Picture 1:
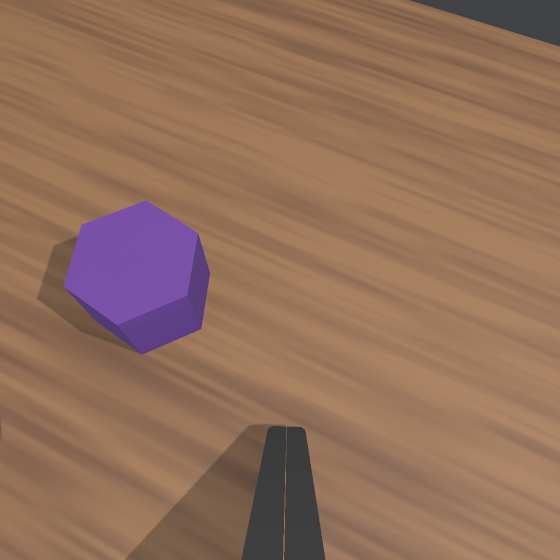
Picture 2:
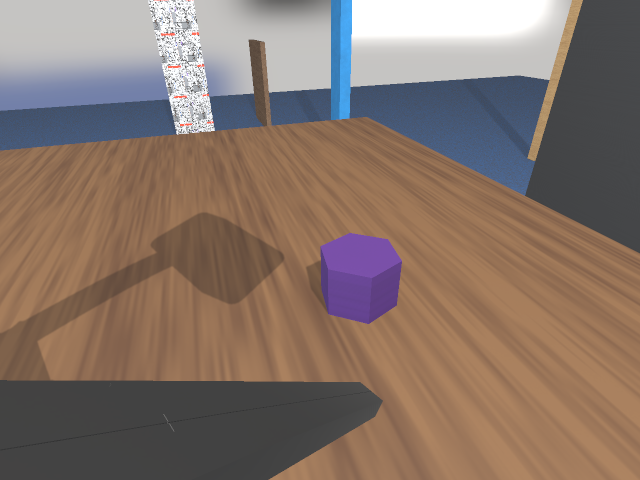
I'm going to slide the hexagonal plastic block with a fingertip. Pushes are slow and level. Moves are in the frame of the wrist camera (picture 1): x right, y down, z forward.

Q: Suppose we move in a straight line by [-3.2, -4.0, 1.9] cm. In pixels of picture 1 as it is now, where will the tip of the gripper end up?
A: [179, 284]

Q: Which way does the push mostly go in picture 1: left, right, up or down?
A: up

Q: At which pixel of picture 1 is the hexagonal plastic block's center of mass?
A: [144, 279]

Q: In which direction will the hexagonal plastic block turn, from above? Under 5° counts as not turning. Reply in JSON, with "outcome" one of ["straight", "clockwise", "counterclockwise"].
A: {"outcome": "counterclockwise"}
